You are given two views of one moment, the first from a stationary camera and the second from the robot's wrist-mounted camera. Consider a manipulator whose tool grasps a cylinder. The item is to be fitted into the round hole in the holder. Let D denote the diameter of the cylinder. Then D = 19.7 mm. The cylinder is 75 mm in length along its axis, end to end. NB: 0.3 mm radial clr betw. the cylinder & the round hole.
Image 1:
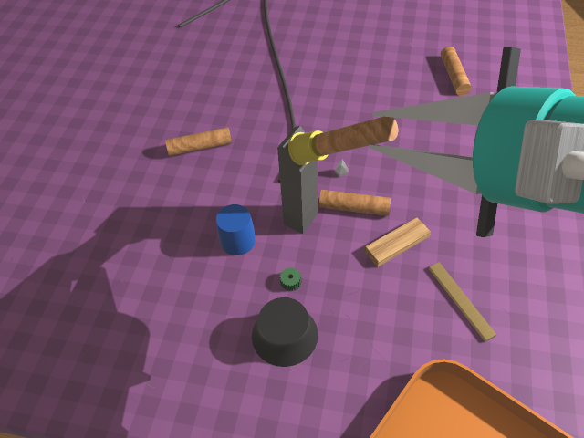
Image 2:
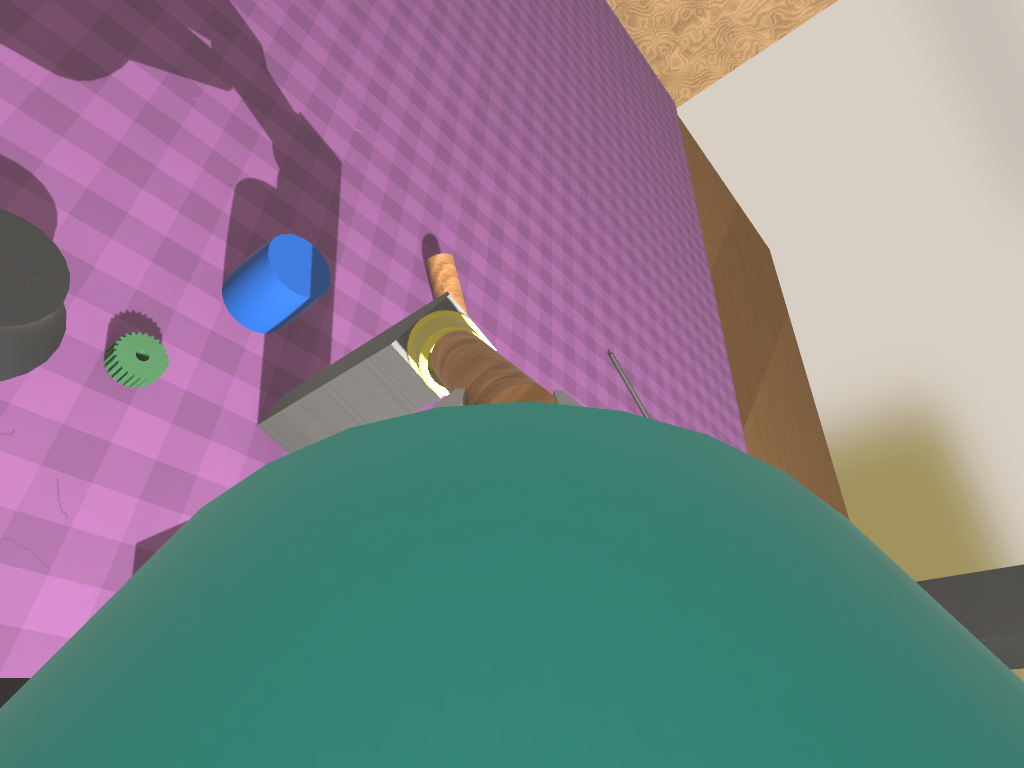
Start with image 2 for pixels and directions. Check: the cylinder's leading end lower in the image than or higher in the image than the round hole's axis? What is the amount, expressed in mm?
3.9 mm higher
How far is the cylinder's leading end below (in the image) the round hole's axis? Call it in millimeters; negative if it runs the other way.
-3.9
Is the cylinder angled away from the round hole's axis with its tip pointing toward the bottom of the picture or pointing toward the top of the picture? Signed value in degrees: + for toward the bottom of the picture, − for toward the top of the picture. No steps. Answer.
1
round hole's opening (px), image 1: (319, 145)
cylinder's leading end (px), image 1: (323, 144)
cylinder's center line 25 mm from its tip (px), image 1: (344, 139)
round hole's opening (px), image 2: (455, 362)
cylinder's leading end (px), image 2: (458, 358)
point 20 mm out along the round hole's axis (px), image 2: (464, 376)
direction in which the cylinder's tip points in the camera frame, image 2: [-0.28, -0.25, 0.93]
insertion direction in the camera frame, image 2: [-0.24, -0.27, 0.93]
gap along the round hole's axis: 8.9 mm
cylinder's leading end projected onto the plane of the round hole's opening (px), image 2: (454, 352)
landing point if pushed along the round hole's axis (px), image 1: (316, 145)
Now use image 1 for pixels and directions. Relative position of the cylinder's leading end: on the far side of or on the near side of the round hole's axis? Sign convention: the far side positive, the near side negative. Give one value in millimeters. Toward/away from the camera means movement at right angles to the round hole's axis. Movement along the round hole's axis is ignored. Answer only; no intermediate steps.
-3.8
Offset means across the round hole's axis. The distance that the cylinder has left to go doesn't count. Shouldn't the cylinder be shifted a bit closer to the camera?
No
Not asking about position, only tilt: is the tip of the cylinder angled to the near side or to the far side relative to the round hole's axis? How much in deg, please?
1 deg to the far side
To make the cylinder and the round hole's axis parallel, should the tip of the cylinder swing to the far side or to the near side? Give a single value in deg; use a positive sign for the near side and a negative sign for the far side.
1
